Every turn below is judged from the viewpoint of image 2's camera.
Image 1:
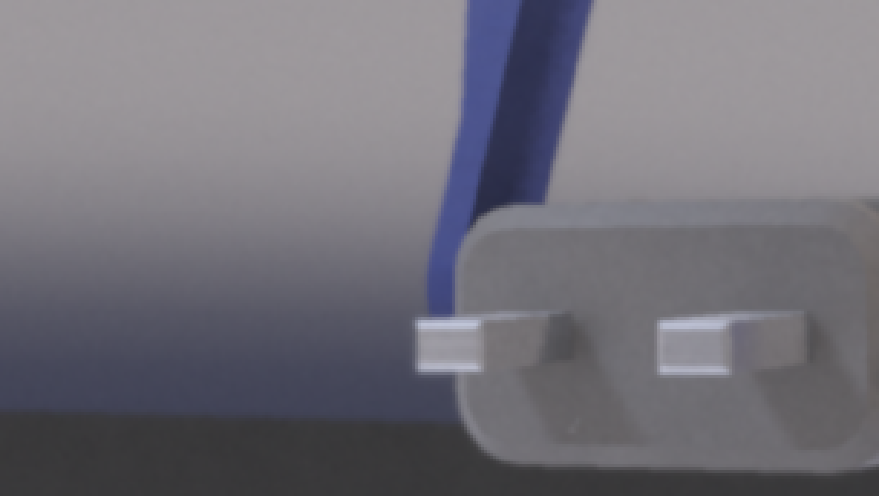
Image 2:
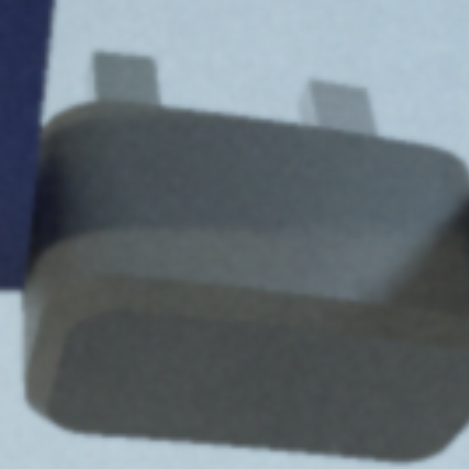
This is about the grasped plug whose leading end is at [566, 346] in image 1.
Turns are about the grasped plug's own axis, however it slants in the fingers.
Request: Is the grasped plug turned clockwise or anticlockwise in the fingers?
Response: clockwise
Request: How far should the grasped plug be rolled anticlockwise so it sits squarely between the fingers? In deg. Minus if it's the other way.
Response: +6
